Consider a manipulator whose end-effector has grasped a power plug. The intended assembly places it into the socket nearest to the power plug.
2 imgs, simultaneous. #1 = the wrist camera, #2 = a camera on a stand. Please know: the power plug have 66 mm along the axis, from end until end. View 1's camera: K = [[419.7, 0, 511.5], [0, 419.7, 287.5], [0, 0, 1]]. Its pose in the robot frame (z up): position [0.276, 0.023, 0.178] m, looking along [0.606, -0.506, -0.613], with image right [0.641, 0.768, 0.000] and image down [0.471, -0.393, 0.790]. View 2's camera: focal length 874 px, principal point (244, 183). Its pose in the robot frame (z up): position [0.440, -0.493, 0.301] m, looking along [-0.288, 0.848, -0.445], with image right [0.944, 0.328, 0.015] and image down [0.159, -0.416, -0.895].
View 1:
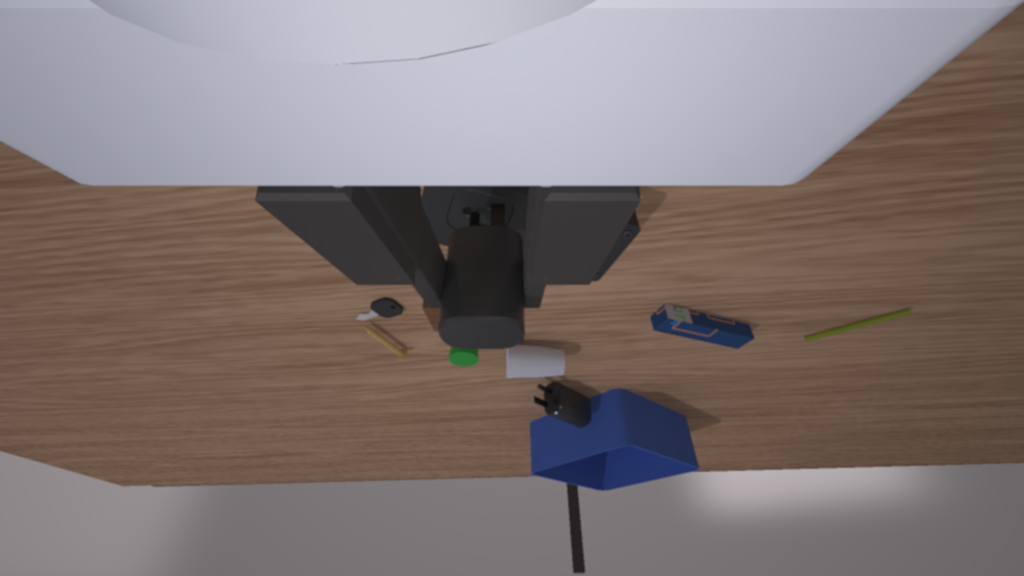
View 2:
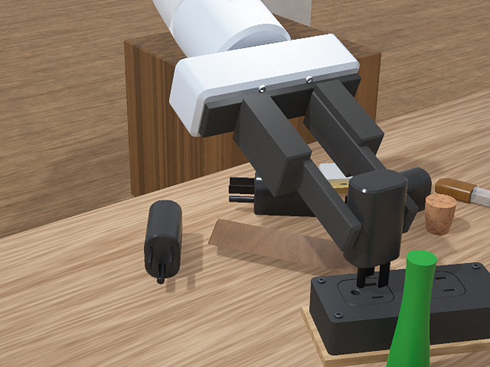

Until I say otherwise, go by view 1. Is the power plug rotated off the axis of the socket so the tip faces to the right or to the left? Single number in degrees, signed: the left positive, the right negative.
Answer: 0
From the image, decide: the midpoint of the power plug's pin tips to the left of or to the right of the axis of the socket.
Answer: Right
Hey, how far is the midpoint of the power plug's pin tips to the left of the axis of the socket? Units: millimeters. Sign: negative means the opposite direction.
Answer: -3.7
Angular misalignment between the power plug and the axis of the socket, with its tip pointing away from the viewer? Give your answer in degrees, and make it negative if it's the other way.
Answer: 0
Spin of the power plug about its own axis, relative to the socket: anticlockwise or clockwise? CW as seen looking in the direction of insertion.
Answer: Anticlockwise
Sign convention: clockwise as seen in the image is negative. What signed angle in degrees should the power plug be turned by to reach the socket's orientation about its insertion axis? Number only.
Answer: -20
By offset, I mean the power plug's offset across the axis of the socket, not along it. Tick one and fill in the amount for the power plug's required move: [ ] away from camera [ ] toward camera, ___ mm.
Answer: Away from camera, 2.8 mm
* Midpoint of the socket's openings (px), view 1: (479, 214)
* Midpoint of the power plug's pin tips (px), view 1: (487, 214)
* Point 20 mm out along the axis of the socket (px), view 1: (477, 245)
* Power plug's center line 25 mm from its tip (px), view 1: (485, 253)
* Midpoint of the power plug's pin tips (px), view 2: (368, 283)
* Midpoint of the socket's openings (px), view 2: (365, 291)
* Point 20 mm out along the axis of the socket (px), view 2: (368, 261)
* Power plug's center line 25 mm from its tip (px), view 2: (372, 245)
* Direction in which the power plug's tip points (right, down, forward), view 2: [-0.02, 0.90, 0.45]
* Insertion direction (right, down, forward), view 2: [-0.02, 0.90, 0.45]
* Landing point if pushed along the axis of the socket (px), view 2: (368, 287)
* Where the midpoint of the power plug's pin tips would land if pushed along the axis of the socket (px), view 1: (487, 210)
